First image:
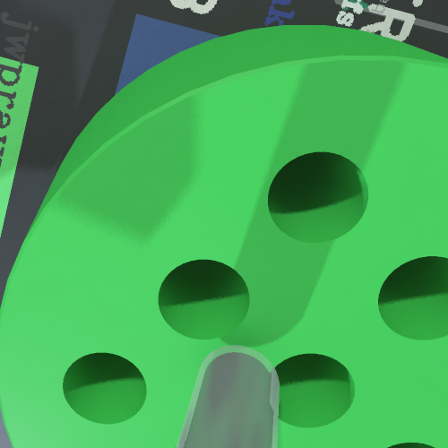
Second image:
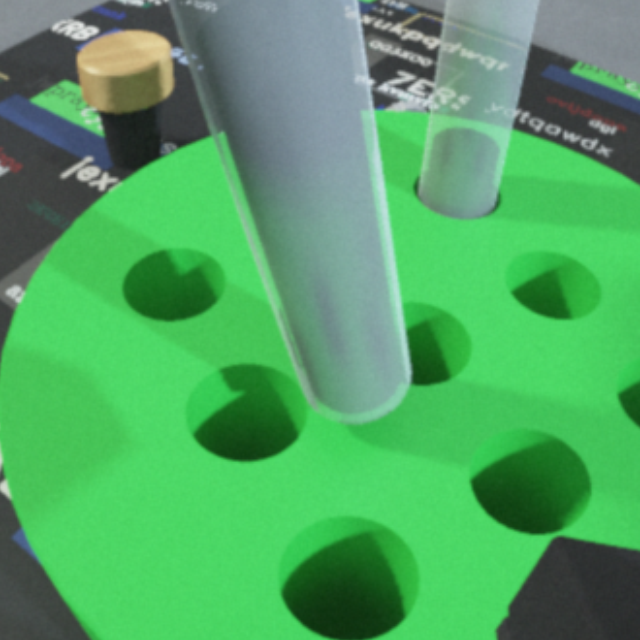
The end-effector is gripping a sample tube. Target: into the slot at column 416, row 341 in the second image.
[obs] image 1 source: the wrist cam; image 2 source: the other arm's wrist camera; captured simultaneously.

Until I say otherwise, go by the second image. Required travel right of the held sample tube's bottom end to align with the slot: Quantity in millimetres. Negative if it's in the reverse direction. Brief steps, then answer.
Tip at x=356, y=379, slot at x=416, y=341
Gap along the axis ≈ 6.1 mm
Pushed straight in, it lands at x=354, y=402
Its miss has a component of 52.6 px left
Scale that way ≈ 5.97 px/mm
Offset = 52.6 / 5.97 = 8.8 mm
So: 8.8

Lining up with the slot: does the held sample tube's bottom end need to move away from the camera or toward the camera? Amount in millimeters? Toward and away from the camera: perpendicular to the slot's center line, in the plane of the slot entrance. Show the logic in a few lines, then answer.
The second image: tip at x=356, y=379, slot at x=416, y=341
The first image: tip at x=238, y=380, slot at x=309, y=391
Let g be the gap along the axis, d the offset away from the second image's camera, and s the offset to the right in the second image
s ≈ -8.8 mm
In the second image it looks -7.4 mm out along the axis: 0.68 g + 0.74 d + 0.04 s = -7.4
In the first image it looks -13.3 mm across the axis (right is positive): 0.98 d - 0.18 s = -13.3
Solving: g = 6.2 mm, d = -15.2 mm
So: away, 15.2 mm

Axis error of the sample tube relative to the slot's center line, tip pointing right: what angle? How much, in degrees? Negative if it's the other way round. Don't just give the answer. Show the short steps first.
Tip at x=356, y=379
50 mm back along its center line: x=295, y=130
If it were straight, that would be at x=386, y=94
The difference has a component of 80.2 px left
At about 9.16 px/mm, that's 80.2 / 9.16 = 8.8 mm
Its tail end leans asin(8.8 / 50) = 10° that way, so its tip points right
So: 10

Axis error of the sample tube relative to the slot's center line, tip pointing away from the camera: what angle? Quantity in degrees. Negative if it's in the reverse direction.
9
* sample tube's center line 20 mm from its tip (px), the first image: x=230, y=428
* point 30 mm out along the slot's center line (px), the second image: x=440, y=206
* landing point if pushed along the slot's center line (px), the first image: x=235, y=363
